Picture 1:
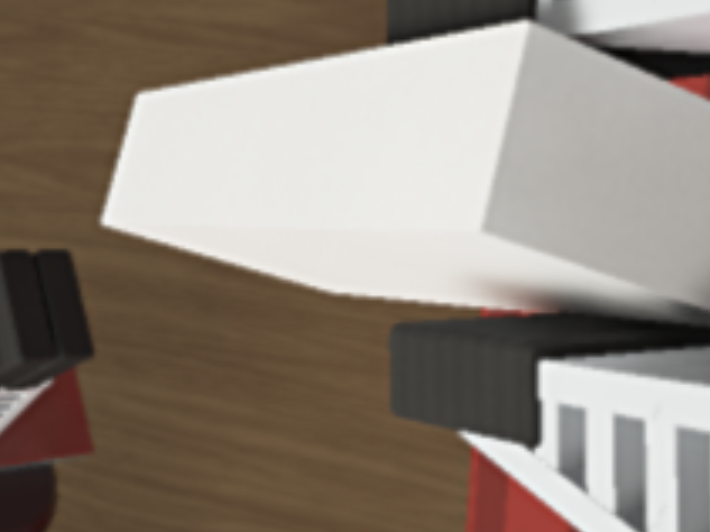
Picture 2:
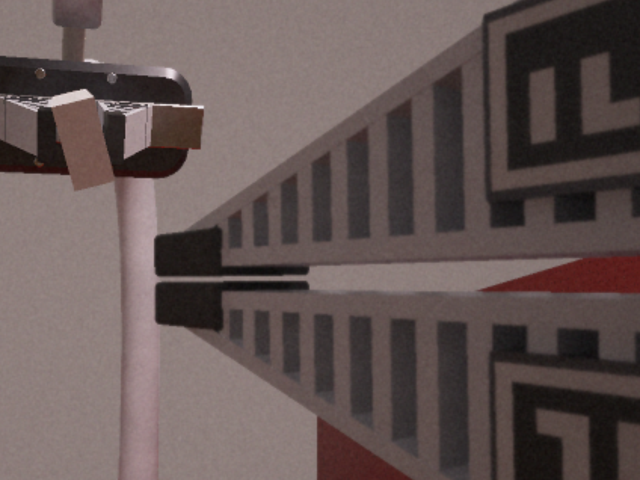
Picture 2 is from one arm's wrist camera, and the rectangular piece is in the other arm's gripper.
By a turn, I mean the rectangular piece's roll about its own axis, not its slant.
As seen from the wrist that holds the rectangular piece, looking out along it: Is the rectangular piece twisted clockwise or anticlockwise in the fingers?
clockwise
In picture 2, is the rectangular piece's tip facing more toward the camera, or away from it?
toward
